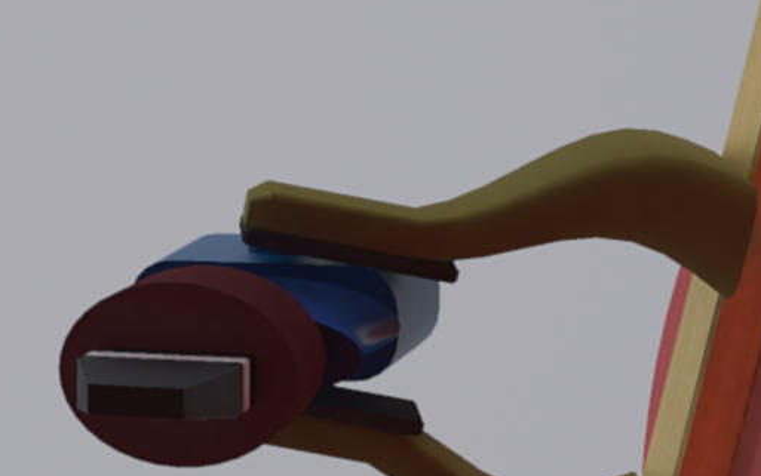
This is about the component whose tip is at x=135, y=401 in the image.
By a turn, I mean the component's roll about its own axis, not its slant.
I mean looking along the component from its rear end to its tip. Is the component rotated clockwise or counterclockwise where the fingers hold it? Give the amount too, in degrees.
13.3 degrees clockwise
